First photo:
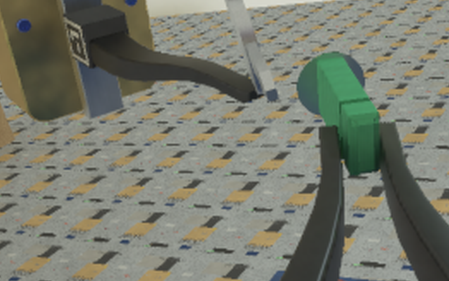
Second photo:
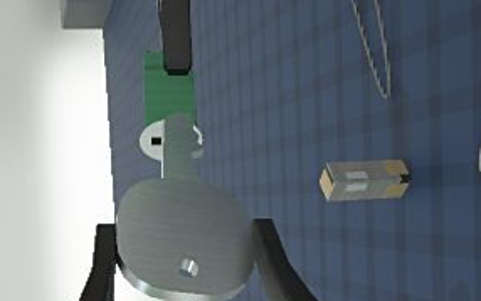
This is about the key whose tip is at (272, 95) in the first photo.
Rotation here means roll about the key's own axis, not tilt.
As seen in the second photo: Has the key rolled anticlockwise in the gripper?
no
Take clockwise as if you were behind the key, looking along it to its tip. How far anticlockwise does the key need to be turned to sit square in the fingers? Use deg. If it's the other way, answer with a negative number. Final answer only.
11
